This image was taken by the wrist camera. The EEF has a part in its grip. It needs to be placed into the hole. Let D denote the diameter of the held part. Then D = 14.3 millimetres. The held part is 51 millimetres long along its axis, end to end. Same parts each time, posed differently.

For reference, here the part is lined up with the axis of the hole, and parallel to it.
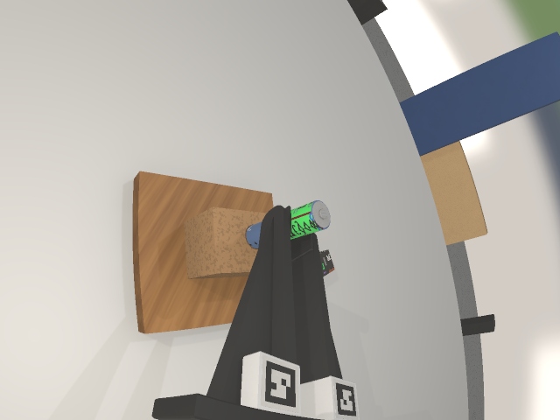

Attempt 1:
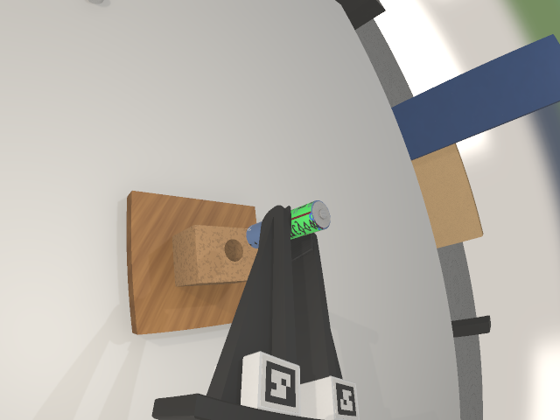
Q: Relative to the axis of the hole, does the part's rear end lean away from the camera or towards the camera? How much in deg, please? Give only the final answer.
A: 0 deg

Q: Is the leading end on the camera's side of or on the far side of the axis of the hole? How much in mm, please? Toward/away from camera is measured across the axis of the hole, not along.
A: 1 mm to the camera's side

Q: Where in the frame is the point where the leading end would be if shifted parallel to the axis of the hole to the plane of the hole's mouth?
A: (230, 245)

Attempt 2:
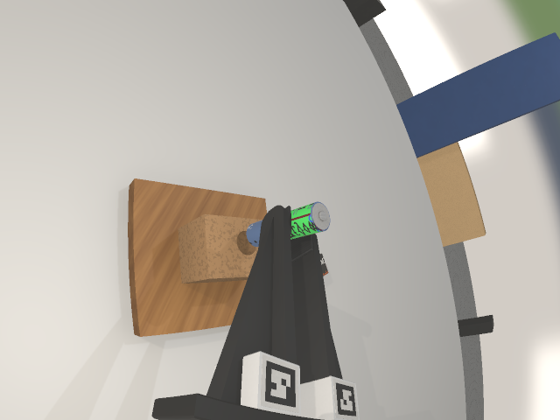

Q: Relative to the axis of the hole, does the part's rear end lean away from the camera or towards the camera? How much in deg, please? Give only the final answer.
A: 2 deg towards

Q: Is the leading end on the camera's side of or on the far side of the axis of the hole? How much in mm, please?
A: 2 mm to the far side

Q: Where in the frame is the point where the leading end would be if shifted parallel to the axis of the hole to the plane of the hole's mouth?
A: (248, 237)

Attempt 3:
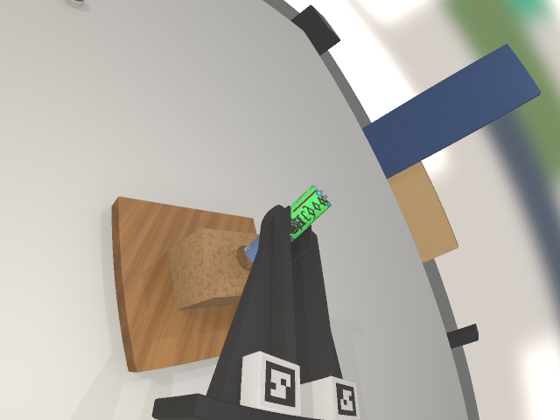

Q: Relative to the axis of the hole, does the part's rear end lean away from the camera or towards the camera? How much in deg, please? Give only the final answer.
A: 22 deg away

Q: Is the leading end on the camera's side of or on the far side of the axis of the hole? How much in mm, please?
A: 1 mm to the camera's side

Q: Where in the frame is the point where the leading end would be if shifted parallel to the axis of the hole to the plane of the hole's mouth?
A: (246, 261)

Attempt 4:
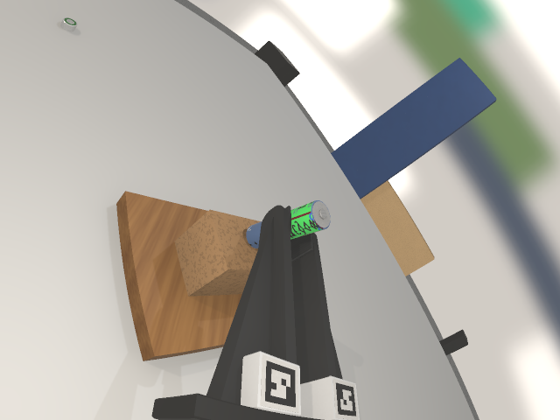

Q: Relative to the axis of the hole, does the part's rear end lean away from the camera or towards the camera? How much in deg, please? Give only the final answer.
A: 19 deg towards

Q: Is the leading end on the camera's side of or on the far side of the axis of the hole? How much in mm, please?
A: 0 mm

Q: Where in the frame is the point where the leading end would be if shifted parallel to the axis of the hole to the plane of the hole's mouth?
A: (252, 239)

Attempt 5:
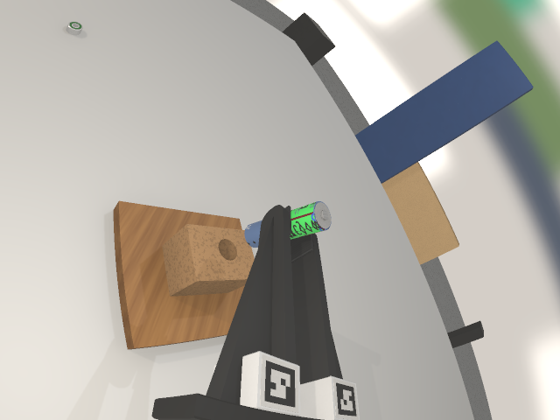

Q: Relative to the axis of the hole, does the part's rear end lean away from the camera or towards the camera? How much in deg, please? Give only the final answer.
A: 8 deg towards

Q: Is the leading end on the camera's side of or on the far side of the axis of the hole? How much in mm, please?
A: 2 mm to the camera's side

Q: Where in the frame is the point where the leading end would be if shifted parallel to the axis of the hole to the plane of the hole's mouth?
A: (227, 252)

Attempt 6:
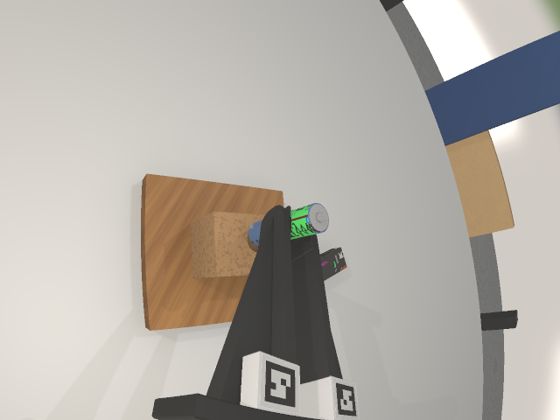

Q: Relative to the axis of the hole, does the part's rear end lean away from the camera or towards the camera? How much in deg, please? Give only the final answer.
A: 1 deg away

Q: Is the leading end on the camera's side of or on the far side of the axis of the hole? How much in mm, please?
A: 1 mm to the far side

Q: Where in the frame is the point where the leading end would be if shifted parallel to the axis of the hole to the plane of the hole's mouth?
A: (257, 234)

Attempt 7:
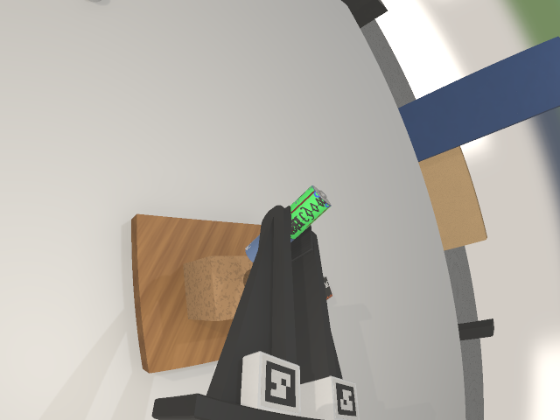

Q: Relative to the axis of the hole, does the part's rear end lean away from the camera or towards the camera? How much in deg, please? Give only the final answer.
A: 21 deg away

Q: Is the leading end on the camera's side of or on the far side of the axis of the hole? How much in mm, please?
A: 7 mm to the camera's side

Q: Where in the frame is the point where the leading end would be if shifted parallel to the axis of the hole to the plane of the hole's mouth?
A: (239, 260)
